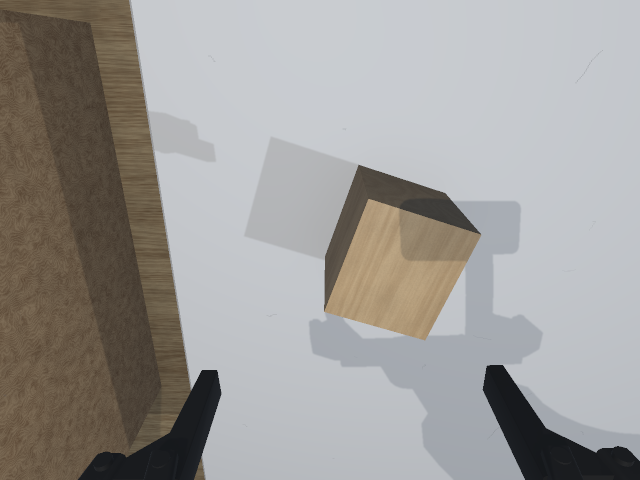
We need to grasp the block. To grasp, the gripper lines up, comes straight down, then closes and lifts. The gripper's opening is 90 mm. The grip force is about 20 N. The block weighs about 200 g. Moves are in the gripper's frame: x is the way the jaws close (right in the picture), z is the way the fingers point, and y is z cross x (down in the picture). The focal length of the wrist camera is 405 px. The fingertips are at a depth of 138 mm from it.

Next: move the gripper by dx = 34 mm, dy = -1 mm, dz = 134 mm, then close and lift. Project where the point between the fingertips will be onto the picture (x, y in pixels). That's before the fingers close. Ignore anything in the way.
(393, 226)

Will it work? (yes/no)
yes

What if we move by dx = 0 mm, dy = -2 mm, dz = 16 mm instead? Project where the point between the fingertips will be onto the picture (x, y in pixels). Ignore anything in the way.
(348, 345)

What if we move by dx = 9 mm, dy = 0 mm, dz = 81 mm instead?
(360, 267)

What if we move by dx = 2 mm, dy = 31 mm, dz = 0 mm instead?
(356, 445)
